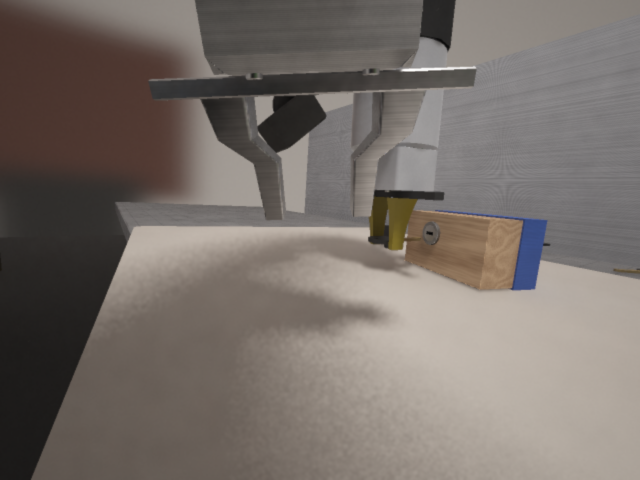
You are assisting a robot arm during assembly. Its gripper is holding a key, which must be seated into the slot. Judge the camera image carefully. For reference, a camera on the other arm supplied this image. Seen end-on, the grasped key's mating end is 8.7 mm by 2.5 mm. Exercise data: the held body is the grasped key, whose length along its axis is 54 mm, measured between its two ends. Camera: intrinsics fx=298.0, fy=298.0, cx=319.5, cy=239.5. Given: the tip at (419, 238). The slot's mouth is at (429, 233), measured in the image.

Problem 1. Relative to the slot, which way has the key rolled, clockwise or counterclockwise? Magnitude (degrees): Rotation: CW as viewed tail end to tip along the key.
Can't tell exactly from this view: probably between 29° clockwise and 7° counterclockwise. I'd look again from closer, or from another side.

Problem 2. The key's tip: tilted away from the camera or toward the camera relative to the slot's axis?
Away

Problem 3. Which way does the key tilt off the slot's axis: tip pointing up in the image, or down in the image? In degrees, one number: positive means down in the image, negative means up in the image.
-3

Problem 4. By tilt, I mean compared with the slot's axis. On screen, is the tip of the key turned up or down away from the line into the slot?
up

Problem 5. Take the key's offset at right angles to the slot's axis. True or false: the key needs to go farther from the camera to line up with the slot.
False

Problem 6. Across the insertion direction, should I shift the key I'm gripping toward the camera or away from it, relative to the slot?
I should shift it toward the camera.
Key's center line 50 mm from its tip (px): (374, 240)
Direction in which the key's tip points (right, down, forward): [0.92, -0.03, 0.40]
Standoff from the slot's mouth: 1.9 mm
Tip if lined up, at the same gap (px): (427, 233)
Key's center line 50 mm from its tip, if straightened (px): (372, 237)
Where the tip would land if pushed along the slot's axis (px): (421, 238)
